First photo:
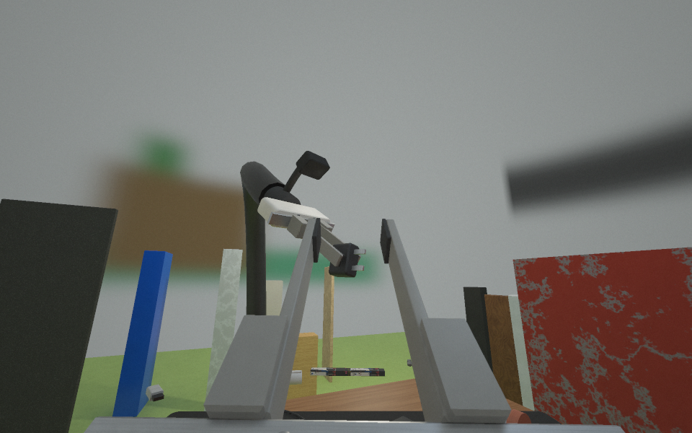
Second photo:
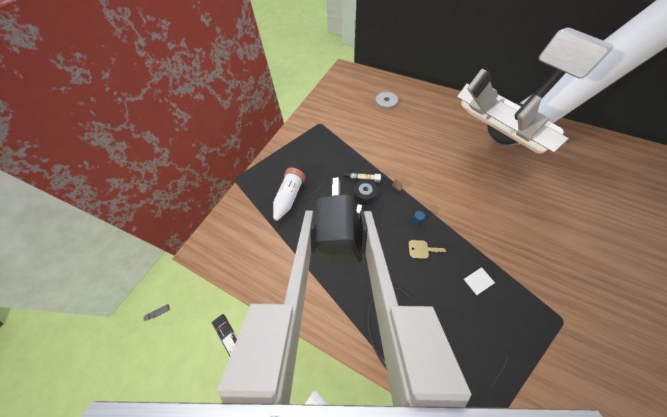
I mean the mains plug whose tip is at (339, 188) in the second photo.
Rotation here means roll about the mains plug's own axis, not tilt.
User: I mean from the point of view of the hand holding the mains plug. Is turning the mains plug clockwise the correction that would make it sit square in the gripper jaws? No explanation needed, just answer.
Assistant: Yes
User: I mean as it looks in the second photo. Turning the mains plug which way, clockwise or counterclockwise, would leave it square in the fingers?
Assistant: Clockwise
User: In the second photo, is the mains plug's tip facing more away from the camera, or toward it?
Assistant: Away
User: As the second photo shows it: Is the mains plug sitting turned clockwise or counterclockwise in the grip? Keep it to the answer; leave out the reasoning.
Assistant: Counterclockwise
